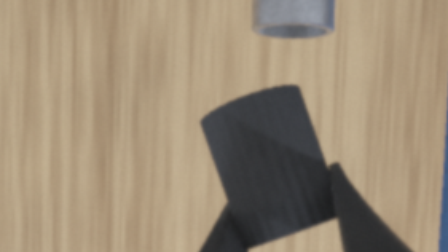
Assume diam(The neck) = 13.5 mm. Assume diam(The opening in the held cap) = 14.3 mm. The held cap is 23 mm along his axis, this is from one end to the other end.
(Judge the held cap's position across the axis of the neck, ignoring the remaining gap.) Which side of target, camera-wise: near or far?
Far.
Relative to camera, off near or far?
Far
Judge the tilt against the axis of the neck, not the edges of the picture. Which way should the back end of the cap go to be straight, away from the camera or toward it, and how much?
Away from the camera, 6.7 degrees.
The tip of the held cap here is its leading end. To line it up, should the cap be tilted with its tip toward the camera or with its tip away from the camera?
Tilt it 6.7° with its tip toward the camera.
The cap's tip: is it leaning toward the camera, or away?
away
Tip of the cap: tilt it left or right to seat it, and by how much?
Right by 20.2°
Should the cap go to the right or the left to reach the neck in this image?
The right
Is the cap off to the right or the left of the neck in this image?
The left
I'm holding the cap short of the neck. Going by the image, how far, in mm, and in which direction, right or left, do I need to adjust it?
7 mm, right
